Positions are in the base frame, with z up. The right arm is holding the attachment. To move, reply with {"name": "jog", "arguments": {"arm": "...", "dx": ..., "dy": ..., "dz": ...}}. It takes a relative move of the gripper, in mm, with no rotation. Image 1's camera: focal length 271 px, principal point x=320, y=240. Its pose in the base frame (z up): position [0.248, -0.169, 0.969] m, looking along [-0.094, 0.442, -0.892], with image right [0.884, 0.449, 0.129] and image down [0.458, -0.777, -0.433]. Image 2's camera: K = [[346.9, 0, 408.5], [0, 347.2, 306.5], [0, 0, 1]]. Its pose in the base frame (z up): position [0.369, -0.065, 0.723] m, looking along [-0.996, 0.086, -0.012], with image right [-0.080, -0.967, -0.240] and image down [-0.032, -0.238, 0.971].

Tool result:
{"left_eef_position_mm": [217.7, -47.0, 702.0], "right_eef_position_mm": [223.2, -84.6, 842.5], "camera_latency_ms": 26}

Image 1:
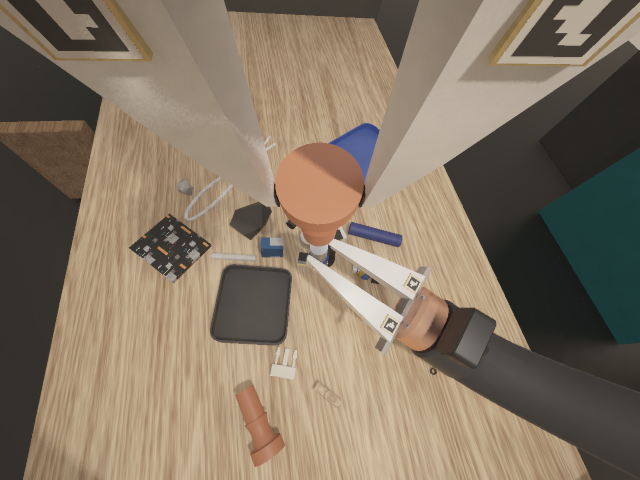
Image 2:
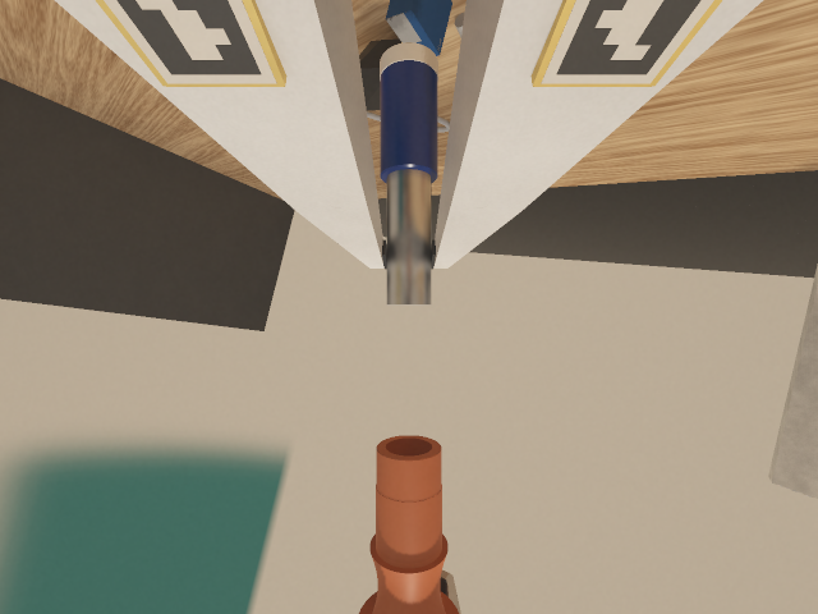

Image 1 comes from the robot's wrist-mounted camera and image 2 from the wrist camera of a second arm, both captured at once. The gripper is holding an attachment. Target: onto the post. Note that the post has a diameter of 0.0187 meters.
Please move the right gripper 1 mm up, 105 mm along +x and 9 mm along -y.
{"name": "jog", "arguments": {"arm": "right", "dx": 105.0, "dy": -9.0, "dz": 1.0}}
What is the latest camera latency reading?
26 ms
